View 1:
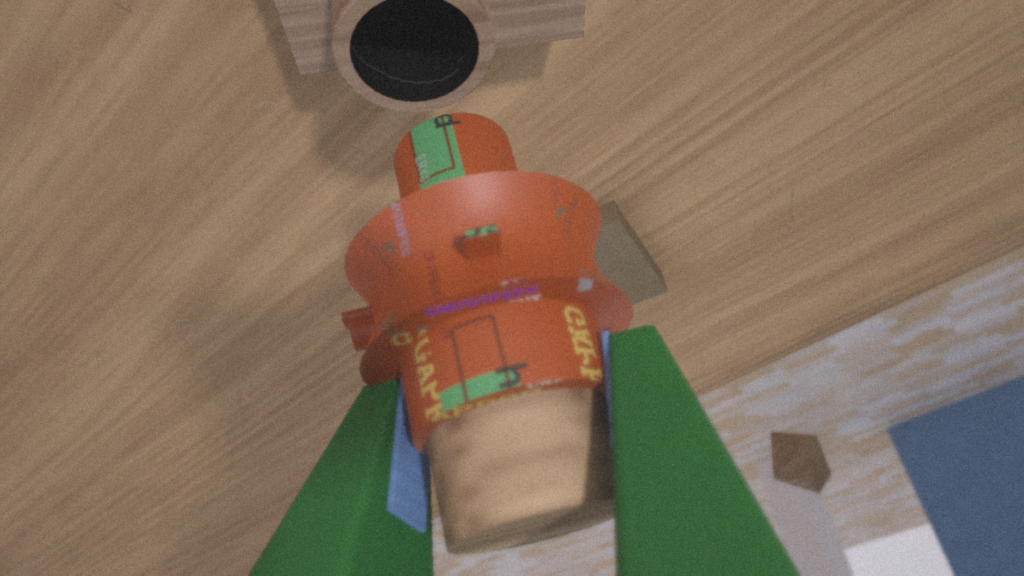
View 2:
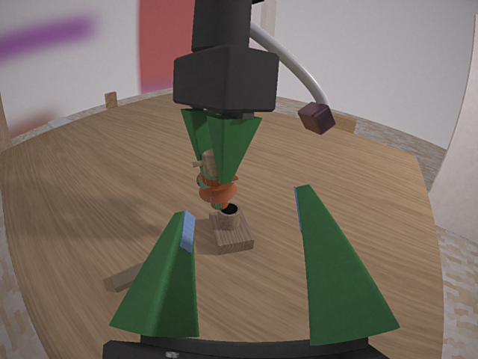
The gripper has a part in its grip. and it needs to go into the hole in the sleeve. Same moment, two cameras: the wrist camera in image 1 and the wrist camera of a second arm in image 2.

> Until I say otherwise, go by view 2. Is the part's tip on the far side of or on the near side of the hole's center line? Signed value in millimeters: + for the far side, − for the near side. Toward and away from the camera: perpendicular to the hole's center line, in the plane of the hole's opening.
-6.2
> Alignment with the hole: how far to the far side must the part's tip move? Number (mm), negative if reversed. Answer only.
6.2
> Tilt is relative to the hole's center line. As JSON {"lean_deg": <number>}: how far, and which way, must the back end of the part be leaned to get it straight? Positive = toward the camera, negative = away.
{"lean_deg": -6.0}
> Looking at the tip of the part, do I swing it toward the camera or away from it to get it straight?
Toward
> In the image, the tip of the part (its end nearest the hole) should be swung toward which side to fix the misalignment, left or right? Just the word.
left
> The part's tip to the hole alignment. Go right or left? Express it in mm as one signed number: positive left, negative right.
-11.1
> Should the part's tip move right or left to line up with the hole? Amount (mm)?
11.1 mm right
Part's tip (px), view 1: [451, 151]
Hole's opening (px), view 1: [415, 52]
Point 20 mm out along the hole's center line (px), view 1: [425, 136]
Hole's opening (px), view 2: [229, 208]
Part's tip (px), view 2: [219, 203]
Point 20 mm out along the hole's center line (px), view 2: [229, 195]
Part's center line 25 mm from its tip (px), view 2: [217, 187]
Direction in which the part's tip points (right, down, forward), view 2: [0.04, 0.79, 0.62]
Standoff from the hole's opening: 11.7 mm
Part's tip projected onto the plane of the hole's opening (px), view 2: [219, 211]
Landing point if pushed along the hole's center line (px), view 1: [444, 104]
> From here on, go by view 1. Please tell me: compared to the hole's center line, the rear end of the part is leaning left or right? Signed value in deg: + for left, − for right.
-4.7
